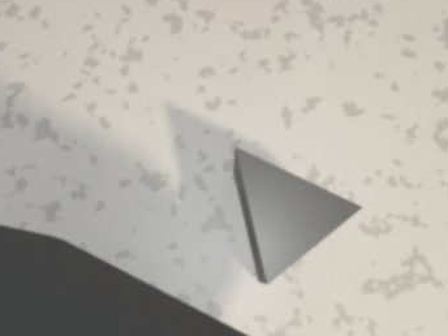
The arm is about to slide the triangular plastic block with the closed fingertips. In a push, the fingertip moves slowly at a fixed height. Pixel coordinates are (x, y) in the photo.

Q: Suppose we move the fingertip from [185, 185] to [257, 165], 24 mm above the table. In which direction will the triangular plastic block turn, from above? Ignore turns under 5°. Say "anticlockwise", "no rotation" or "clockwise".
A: clockwise
